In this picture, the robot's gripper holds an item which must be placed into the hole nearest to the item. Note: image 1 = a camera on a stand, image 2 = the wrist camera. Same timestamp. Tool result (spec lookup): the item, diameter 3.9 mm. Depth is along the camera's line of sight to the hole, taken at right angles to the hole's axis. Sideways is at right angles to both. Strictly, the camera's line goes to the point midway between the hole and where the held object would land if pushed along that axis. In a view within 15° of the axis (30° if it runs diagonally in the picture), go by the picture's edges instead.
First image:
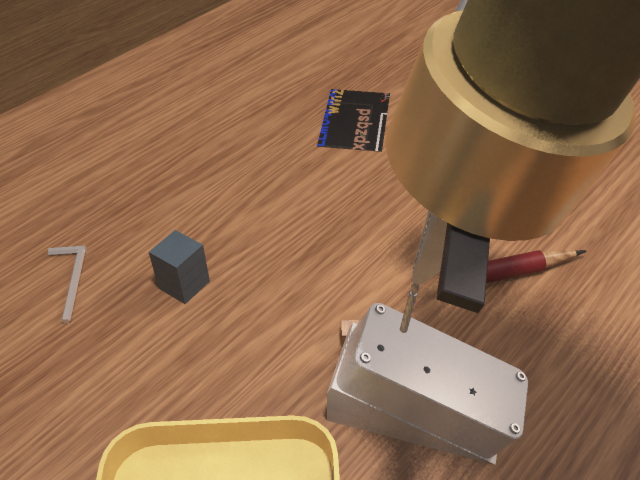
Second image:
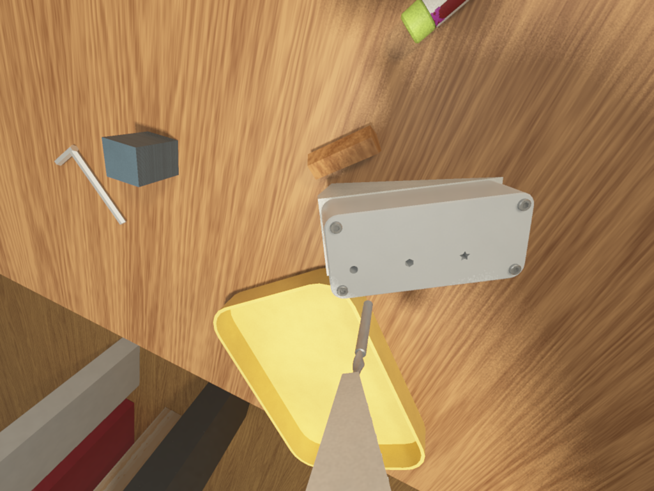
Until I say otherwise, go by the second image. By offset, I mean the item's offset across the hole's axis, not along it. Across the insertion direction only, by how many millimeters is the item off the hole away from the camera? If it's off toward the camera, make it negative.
+3.4 mm
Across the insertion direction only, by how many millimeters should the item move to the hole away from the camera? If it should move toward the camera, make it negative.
-3.4 mm
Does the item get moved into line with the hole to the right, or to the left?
left
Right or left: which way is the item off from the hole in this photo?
It's off to the right.
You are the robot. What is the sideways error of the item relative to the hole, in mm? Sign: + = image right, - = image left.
+1.6 mm
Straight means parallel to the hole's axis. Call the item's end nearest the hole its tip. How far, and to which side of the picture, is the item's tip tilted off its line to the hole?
15° to the right
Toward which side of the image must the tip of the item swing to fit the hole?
Left
